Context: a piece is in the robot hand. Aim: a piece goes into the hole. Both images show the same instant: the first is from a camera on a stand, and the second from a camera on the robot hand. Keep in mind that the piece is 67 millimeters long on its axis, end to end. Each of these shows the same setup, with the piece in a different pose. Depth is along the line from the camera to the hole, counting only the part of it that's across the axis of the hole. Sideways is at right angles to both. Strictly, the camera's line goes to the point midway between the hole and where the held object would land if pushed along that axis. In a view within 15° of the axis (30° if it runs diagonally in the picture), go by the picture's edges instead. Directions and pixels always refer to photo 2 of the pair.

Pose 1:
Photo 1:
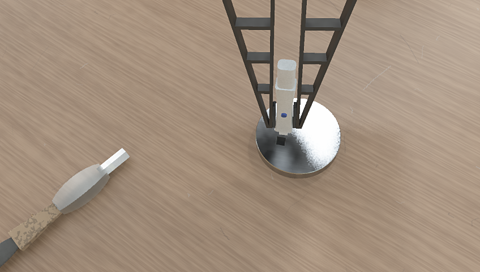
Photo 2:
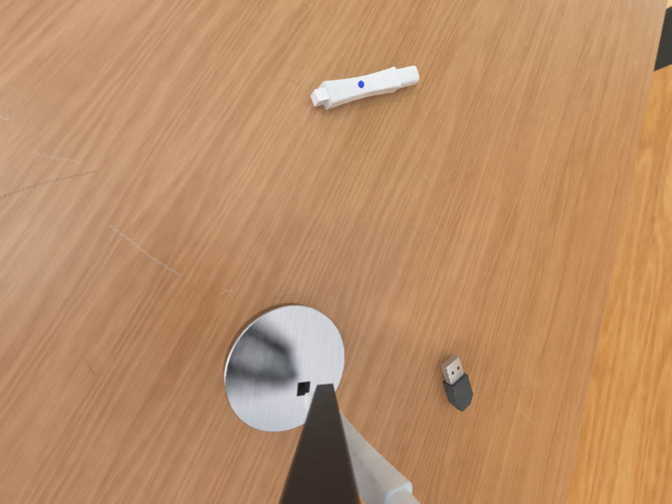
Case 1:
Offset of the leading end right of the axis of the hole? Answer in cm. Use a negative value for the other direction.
-0.01
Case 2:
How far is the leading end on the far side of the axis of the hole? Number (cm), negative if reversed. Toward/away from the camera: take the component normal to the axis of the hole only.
-0.18
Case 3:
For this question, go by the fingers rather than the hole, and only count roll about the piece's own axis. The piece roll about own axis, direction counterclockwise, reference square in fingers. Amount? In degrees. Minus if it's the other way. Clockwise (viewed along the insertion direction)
-5.2
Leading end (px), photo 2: (310, 398)
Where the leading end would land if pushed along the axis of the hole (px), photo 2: (301, 385)

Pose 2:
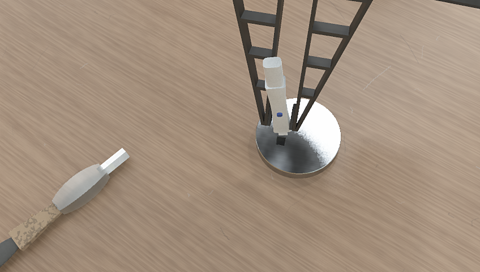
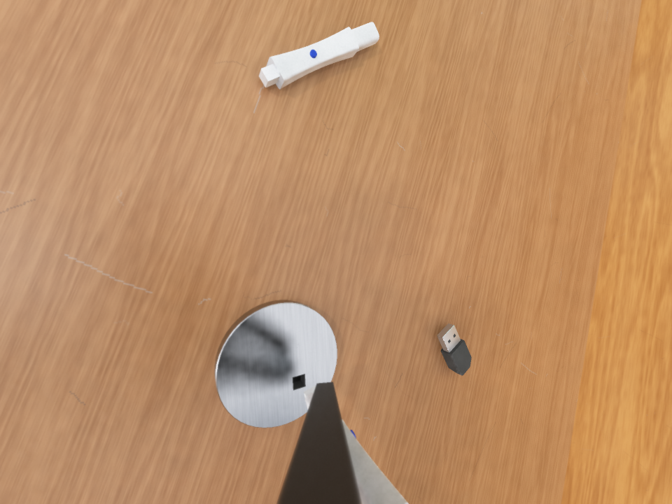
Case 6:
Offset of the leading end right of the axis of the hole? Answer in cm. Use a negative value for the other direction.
0.07
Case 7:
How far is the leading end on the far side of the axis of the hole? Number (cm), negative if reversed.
-0.09
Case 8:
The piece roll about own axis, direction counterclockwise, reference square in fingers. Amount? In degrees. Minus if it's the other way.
12.4
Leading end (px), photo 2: (310, 393)
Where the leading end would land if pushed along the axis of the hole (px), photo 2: (299, 379)

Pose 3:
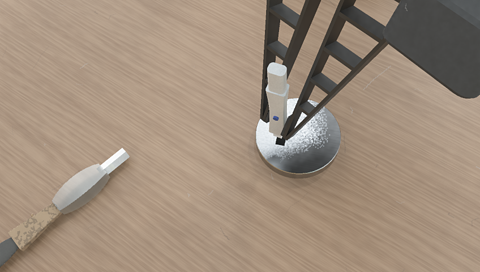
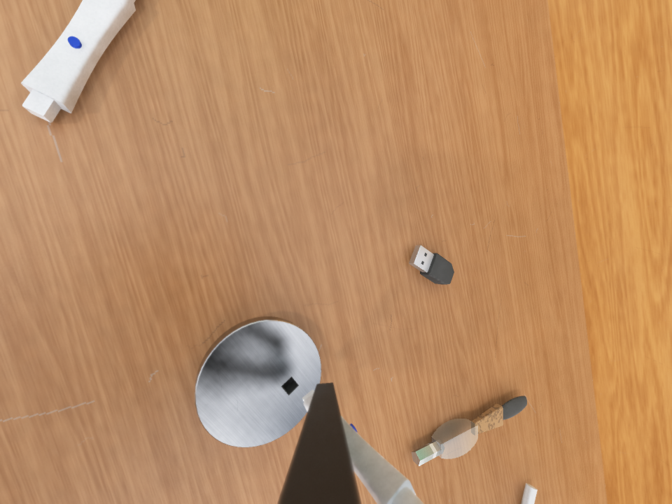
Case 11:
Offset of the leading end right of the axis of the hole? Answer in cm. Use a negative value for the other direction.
0.32
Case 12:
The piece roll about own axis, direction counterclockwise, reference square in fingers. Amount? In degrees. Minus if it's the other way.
21.7
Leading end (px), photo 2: (309, 398)
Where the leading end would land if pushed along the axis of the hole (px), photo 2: (296, 381)

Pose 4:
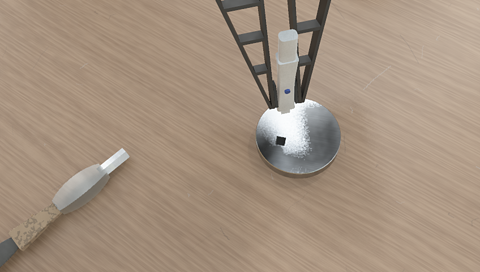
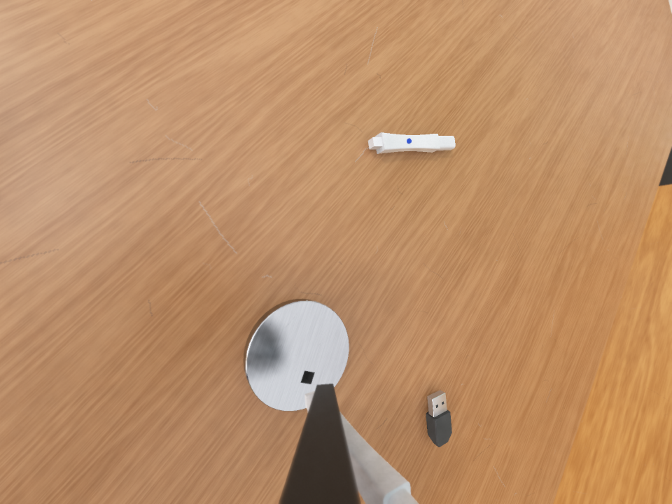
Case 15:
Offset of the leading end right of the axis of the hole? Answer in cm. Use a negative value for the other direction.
-0.43
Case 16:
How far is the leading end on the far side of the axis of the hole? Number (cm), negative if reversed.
-0.71
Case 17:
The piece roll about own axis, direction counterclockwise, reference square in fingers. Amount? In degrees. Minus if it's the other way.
0.0
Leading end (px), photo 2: (310, 398)
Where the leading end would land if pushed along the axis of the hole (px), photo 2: (292, 374)

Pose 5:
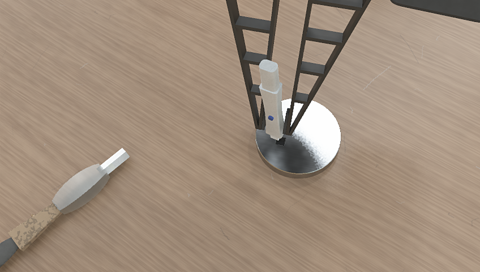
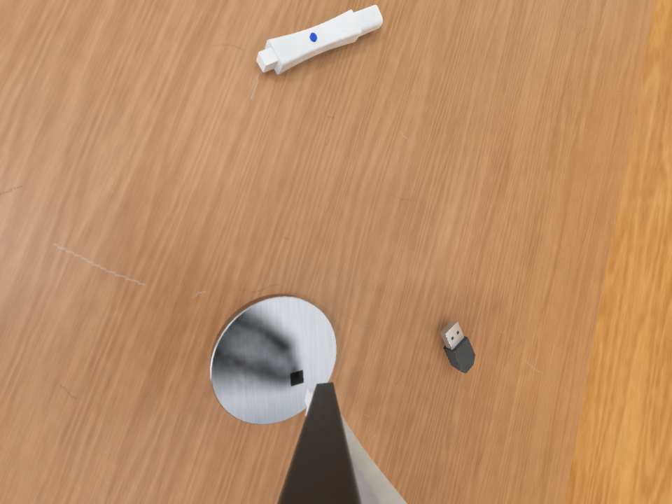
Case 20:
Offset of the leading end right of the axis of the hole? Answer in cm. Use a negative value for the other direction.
0.09
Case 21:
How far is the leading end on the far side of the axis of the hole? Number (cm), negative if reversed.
0.31
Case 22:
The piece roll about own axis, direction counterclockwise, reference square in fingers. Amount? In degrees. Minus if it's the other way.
-14.7
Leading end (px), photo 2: (311, 394)
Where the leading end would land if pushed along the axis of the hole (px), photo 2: (302, 381)
